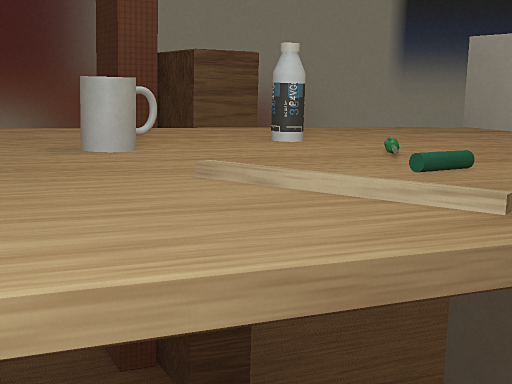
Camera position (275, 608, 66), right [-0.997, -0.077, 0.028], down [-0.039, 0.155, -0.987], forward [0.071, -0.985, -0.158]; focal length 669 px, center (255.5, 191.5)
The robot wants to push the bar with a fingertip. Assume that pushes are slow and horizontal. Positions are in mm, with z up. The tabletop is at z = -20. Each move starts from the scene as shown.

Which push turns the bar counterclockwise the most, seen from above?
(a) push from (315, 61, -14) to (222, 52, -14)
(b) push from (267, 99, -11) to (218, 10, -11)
(b)

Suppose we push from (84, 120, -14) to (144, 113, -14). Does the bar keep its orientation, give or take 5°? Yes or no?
Yes

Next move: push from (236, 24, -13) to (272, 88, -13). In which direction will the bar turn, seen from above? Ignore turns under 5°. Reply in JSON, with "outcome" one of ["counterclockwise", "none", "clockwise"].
{"outcome": "counterclockwise"}

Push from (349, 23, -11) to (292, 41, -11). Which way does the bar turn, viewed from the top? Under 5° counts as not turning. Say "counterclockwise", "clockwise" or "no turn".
no turn

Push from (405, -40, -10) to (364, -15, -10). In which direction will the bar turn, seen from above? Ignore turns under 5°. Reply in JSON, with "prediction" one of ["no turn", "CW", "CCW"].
{"prediction": "no turn"}

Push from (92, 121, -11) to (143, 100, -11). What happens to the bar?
It slides along with almost no turn.
